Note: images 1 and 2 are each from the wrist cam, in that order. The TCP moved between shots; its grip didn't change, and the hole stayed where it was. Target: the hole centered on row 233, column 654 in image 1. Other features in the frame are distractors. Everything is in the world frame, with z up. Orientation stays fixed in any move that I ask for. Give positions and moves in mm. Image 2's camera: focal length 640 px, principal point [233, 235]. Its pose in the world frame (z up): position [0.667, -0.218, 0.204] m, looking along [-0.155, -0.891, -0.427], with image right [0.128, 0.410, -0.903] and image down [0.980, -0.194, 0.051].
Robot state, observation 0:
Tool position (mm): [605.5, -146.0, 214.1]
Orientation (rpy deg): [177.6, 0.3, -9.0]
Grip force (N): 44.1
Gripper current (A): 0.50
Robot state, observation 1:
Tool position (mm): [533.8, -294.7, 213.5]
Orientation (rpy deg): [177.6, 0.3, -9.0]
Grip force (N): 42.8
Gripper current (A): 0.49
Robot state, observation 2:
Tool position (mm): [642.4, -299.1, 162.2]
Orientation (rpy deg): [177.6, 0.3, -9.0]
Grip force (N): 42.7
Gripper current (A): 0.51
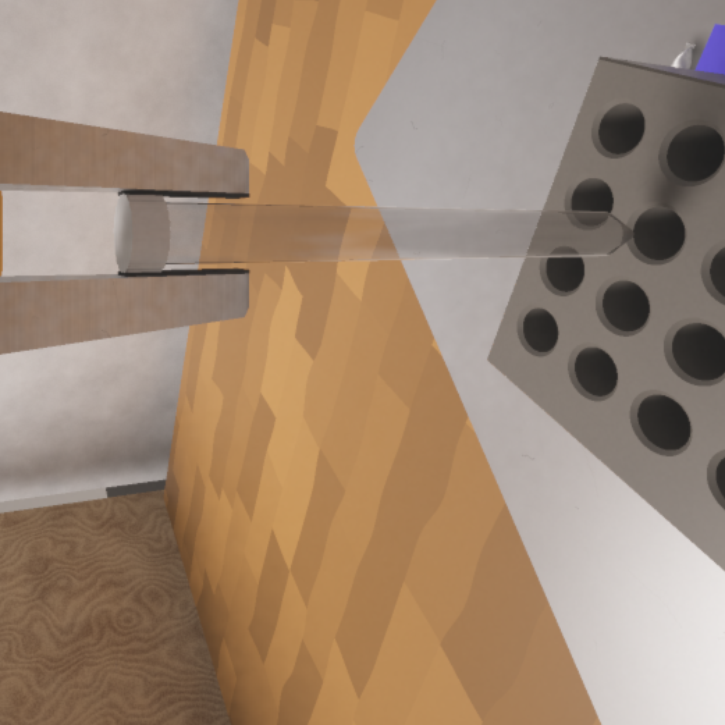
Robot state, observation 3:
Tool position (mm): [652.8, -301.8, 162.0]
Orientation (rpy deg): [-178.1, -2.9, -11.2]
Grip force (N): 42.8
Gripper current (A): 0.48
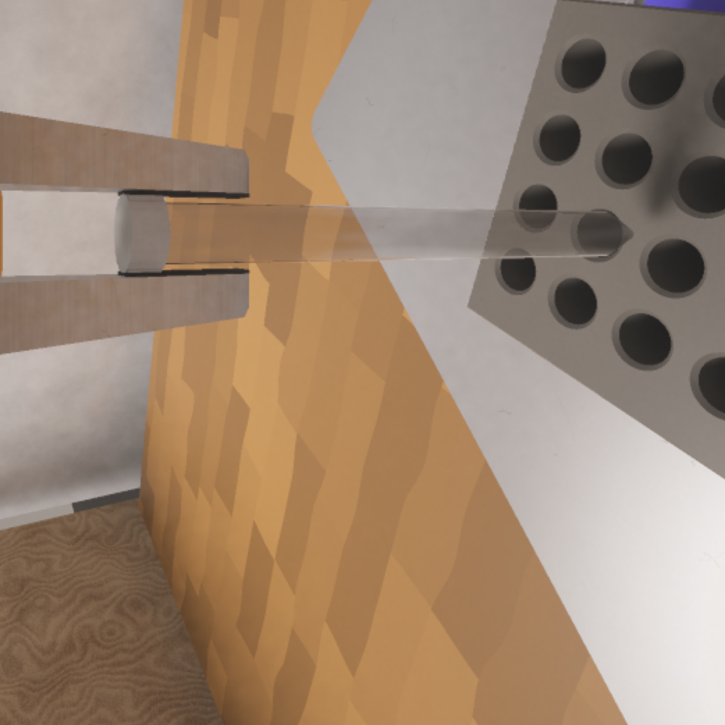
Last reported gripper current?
0.48 A
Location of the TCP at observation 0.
[605.5, -146.0, 214.1]
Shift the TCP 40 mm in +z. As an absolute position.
[652.8, -301.8, 202.0]
